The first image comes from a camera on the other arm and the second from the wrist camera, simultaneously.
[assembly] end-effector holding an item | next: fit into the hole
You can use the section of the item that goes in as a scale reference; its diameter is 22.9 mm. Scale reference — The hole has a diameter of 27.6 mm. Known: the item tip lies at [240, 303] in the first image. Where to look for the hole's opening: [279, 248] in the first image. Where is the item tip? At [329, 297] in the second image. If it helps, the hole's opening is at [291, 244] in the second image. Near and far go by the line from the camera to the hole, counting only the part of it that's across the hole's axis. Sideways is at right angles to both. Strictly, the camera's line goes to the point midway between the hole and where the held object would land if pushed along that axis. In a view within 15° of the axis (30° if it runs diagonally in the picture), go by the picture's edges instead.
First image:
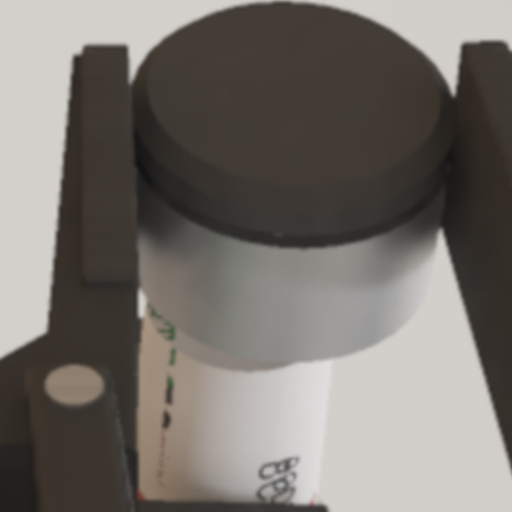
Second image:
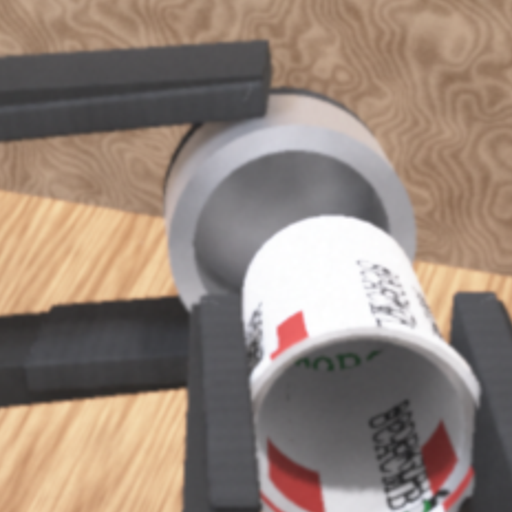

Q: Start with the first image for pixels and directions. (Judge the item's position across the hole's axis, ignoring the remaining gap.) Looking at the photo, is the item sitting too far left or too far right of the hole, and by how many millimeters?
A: Too far left, 4.0 mm

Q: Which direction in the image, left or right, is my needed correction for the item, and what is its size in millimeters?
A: Right, 4.0 mm

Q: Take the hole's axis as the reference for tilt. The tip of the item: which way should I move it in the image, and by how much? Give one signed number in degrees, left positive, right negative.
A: 2°

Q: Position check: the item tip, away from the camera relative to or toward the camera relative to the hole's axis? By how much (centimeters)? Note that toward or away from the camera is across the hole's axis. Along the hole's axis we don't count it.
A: away, 0.28 cm

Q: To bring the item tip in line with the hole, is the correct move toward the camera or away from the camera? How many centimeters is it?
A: toward, 0.28 cm

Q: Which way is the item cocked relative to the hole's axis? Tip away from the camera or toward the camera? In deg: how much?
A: away, 3°
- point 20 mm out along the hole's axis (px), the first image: [269, 366]
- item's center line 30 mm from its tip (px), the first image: [222, 470]
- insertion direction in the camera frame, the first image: [-0.03, -0.78, -0.62]
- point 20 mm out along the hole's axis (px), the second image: [308, 296]
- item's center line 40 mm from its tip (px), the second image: [361, 440]
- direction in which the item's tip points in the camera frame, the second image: [0.06, -0.38, 0.92]
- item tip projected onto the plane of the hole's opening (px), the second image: [317, 265]
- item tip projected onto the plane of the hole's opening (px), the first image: [245, 228]

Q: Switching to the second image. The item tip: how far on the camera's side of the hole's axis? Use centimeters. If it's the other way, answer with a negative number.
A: -0.42

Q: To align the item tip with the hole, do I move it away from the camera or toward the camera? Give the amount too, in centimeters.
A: toward, 0.42 cm
